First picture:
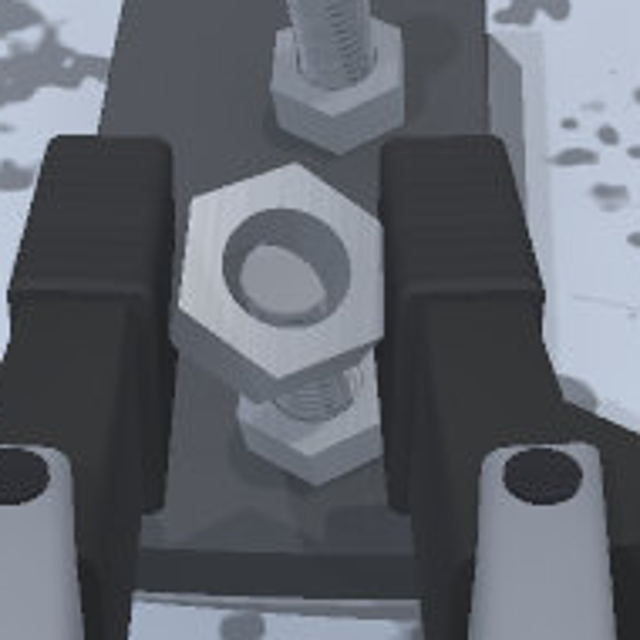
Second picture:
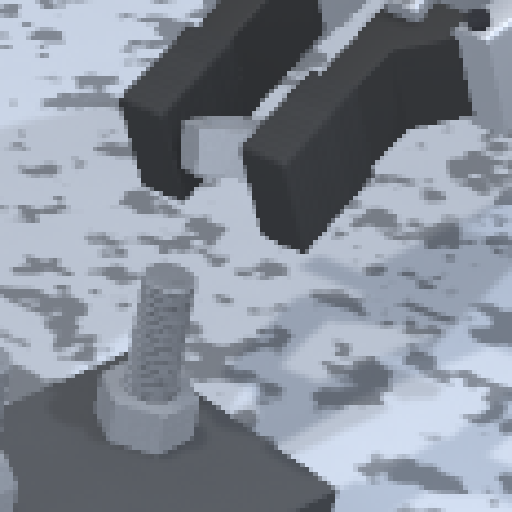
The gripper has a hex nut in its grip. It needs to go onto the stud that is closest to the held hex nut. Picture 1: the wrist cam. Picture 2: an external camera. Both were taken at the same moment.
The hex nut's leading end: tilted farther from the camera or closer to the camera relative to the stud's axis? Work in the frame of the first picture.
Farther

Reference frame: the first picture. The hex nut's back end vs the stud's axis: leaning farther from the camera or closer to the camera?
Closer

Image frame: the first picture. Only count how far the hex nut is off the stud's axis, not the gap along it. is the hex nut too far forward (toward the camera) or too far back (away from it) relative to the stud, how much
too far forward, 13.0 mm

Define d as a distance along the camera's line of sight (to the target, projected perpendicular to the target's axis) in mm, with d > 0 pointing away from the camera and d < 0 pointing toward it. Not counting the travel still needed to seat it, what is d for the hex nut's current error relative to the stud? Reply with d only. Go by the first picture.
-13.0

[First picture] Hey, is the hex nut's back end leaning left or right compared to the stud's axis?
Right

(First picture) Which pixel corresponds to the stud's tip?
(289, 272)

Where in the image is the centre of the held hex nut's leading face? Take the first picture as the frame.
(265, 301)

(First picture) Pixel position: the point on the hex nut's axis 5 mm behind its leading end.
(278, 282)

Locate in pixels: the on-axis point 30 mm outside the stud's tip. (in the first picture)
(245, 82)

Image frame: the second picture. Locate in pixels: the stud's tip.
(170, 276)

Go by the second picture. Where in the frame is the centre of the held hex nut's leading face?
(231, 171)

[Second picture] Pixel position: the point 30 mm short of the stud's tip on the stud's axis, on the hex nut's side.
(197, 129)

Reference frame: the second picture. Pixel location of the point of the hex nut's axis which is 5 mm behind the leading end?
(232, 143)

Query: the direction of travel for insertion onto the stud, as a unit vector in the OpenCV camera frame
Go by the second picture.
[-0.13, 0.91, 0.40]

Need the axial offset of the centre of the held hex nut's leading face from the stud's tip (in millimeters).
16.9

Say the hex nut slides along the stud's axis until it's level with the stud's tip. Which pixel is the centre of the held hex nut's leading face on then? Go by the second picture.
(216, 252)

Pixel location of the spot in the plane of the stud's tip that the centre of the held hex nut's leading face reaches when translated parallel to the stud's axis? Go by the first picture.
(289, 392)

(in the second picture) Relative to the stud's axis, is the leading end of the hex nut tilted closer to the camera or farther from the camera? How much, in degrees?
20° closer

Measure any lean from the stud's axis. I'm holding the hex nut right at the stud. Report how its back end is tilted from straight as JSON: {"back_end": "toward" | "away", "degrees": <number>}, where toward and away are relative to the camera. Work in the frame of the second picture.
{"back_end": "away", "degrees": 20}
